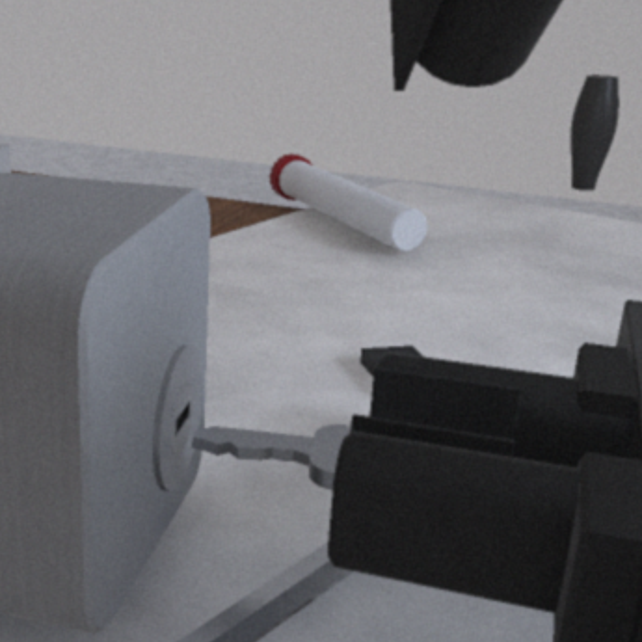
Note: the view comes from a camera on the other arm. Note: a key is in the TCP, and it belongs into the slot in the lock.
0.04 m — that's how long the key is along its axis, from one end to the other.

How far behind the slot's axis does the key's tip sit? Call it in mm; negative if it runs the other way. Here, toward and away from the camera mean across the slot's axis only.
-1.4

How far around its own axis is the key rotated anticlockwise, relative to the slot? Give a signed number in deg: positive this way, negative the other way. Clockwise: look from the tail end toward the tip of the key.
0.0

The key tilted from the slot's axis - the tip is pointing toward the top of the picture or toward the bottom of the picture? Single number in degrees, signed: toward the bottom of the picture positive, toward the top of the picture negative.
2.1

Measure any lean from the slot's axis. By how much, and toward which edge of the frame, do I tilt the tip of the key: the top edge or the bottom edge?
2.1° toward the top edge

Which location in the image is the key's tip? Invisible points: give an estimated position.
(193, 439)

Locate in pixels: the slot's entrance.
(182, 418)

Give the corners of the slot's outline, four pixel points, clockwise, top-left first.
(189, 401), (189, 416), (175, 436), (175, 420)

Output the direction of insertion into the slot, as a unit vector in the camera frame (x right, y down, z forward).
[-0.95, -0.13, 0.27]

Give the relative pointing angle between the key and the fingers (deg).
7.5

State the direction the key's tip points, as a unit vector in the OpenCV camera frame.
[-0.97, -0.10, 0.20]
